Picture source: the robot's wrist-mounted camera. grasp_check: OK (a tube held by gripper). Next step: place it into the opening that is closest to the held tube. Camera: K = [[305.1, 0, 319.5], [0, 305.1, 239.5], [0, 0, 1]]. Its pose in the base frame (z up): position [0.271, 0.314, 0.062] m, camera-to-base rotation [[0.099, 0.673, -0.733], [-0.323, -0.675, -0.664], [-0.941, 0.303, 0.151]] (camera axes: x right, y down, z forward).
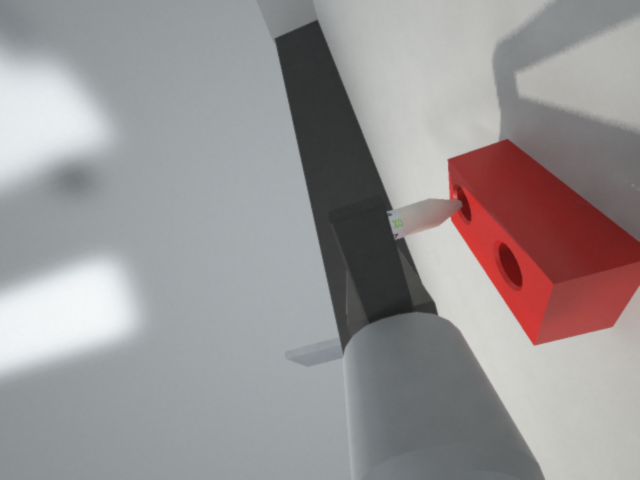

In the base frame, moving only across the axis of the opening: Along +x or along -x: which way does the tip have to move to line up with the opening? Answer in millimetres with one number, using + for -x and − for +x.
-0.9

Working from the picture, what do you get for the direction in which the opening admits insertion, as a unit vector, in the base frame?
[0.00, 0.00, -1.00]

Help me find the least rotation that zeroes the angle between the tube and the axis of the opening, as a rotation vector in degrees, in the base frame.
[0, 0, 0]

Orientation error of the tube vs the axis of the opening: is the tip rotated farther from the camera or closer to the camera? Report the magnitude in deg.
0°

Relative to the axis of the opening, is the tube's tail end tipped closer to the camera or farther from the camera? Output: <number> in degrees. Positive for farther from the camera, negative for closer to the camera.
0
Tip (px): (460, 203)
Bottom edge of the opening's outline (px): (467, 222)
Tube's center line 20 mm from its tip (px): (426, 214)
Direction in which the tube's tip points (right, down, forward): [0.94, -0.30, -0.15]

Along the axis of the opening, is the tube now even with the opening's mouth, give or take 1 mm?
Yes
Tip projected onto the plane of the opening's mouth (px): (460, 203)
